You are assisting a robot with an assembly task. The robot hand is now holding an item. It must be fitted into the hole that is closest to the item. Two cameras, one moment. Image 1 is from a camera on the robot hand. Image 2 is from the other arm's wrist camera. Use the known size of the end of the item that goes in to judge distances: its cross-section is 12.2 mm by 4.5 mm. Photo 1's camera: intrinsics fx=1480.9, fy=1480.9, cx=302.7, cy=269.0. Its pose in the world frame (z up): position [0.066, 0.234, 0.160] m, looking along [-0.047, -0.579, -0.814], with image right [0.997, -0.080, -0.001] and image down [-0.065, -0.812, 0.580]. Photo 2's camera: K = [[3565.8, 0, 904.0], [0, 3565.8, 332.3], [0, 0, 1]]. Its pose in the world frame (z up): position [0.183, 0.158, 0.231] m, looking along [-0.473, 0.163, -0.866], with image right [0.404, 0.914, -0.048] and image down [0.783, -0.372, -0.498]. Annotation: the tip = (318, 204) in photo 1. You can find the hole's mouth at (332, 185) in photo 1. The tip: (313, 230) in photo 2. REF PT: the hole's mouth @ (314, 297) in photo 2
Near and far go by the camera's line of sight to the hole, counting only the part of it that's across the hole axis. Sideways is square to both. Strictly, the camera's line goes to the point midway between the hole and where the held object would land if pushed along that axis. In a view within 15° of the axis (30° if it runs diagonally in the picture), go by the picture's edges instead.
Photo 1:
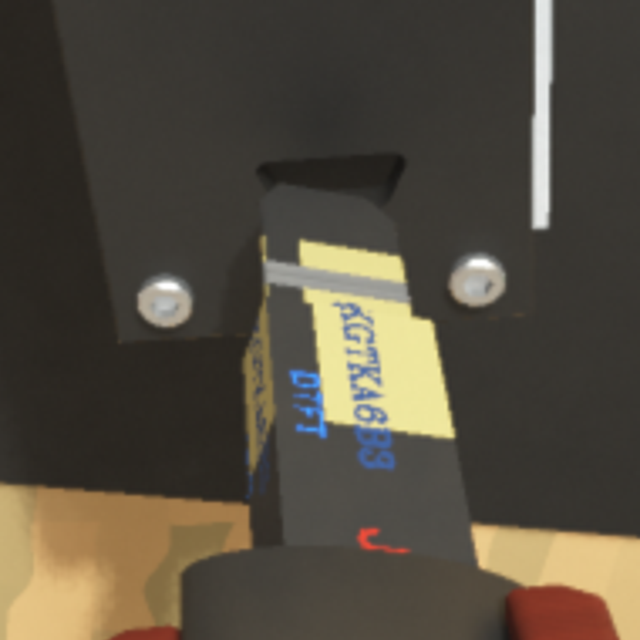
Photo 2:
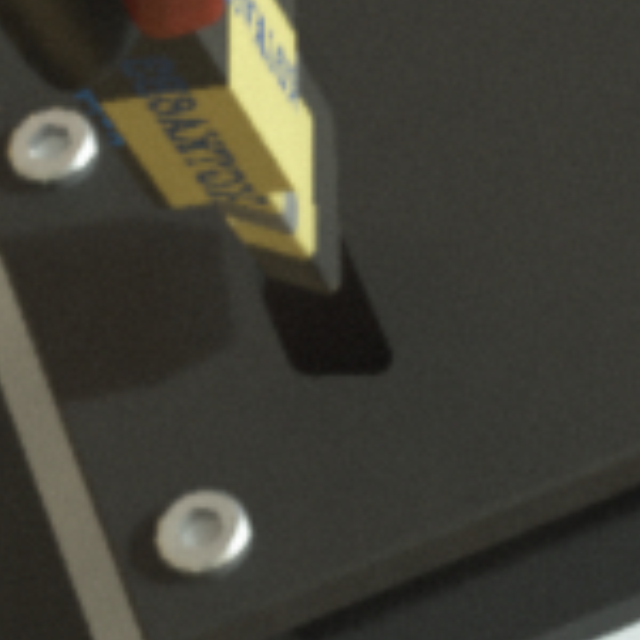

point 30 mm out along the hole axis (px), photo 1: (338, 398)
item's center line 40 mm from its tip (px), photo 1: (363, 573)
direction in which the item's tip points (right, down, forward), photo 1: [-0.07, -0.66, 0.75]
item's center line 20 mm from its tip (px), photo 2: (213, 73)
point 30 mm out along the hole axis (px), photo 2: (208, 15)
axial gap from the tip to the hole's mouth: 5.1 mm
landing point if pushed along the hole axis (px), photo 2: (329, 273)
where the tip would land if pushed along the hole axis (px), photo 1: (318, 173)
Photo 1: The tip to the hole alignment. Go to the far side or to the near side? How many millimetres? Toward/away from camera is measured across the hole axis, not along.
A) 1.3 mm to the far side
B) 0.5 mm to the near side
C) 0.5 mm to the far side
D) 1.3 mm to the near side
A
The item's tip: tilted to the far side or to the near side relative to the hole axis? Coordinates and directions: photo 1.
near side
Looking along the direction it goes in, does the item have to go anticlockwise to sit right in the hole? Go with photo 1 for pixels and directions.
Yes
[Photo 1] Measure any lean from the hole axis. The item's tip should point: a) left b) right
b
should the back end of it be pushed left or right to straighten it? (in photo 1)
left
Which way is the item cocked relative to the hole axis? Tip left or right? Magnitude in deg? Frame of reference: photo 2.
right, 6 deg
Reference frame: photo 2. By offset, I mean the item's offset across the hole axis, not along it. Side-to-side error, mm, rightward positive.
1.3 mm
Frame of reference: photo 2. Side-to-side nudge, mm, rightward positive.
-1.3 mm
